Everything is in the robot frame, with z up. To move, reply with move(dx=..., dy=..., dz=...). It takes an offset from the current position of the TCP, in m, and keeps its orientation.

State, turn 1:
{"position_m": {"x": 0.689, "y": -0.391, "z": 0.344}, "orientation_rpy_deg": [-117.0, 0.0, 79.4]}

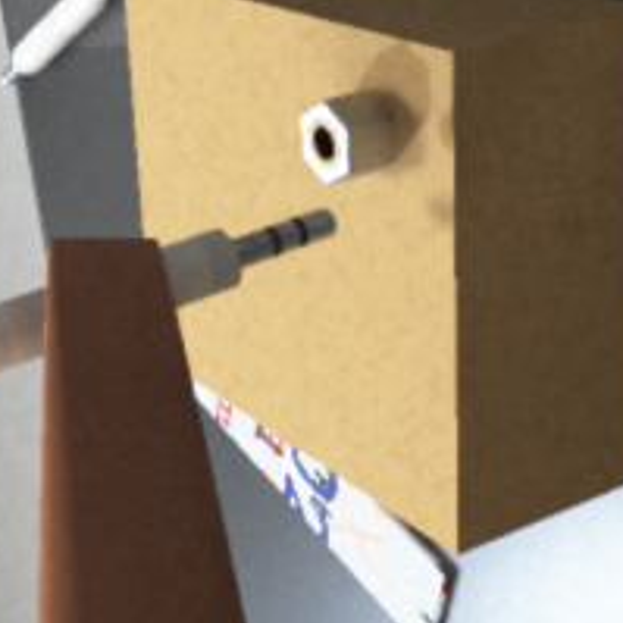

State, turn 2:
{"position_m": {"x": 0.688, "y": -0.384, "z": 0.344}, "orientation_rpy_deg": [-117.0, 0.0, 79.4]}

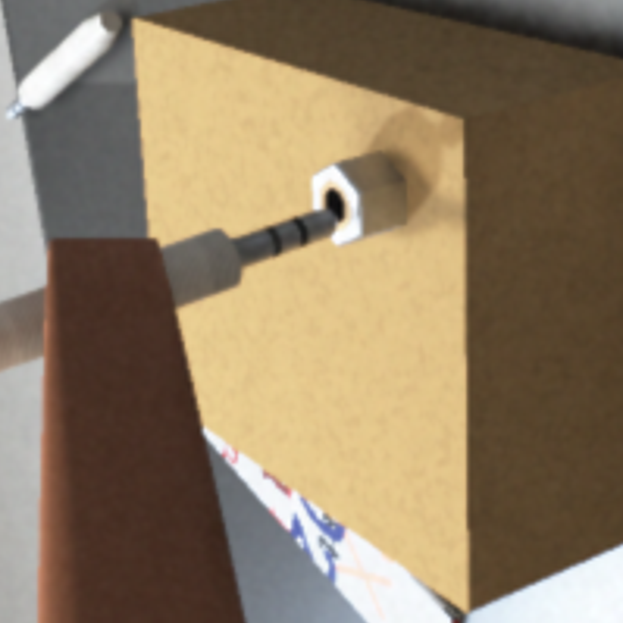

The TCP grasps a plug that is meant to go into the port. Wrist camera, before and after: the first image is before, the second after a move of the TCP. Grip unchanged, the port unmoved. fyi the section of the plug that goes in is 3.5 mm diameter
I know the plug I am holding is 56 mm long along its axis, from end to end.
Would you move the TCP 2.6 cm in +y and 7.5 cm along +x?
move(dx=0.075, dy=0.026, dz=0.000)
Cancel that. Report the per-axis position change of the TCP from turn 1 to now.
{"x": -0.001, "y": 0.007, "z": 0.000}
